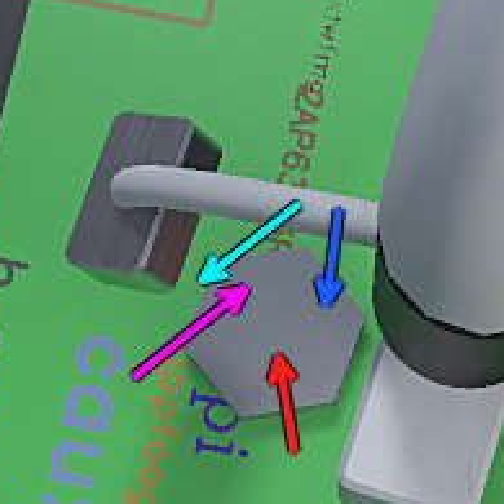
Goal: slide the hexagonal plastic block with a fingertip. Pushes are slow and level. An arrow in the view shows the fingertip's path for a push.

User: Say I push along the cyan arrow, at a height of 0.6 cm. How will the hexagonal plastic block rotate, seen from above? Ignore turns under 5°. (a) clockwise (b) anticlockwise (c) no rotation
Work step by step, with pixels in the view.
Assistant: The push goes from (297, 205) to (203, 279).
In the view, it goes mostly left.
The center of mass is at (274, 333).
The push's line passes above the center of mass.
Pushing left, above the center of mass, turns it counterclockwise.
Answer: b
